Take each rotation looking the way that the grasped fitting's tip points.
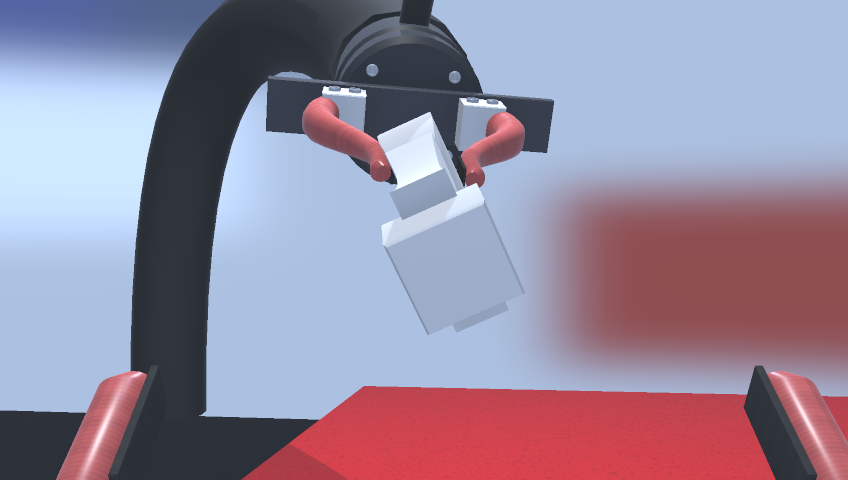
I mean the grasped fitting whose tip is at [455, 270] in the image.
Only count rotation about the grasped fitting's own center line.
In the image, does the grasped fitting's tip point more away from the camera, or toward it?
toward

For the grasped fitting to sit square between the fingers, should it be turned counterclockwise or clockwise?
counterclockwise
